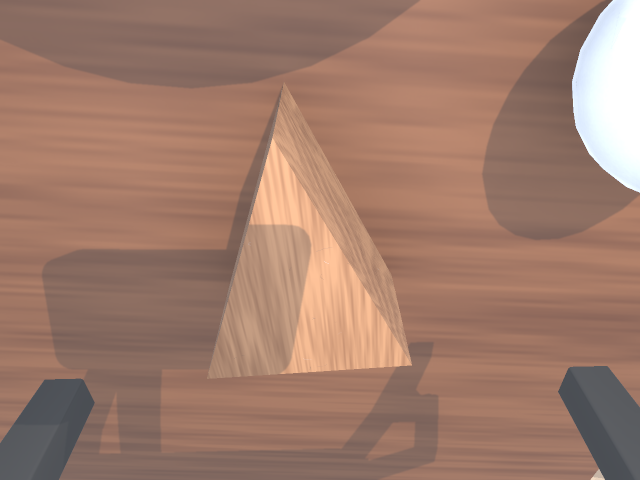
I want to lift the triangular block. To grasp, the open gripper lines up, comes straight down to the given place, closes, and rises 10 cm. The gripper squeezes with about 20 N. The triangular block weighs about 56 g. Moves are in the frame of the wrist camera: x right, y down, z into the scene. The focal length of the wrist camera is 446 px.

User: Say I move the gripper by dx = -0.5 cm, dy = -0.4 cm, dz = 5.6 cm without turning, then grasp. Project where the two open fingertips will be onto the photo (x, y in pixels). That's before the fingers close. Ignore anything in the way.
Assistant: (155, 327) and (462, 320)

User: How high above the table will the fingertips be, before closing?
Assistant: 1.5 cm

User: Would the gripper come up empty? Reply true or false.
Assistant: true

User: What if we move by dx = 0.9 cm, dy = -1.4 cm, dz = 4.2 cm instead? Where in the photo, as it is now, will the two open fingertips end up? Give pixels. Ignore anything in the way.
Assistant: (184, 303) and (521, 295)

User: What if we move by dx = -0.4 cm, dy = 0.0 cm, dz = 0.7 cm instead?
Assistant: (87, 382) and (532, 371)

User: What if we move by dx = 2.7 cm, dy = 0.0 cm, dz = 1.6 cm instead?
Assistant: (221, 370) and (630, 360)

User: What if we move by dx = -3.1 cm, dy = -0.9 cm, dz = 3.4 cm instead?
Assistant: (45, 325) and (402, 316)

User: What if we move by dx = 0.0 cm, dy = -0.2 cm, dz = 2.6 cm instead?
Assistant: (136, 353) and (513, 344)

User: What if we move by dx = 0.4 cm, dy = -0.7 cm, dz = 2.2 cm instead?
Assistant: (144, 339) and (534, 330)
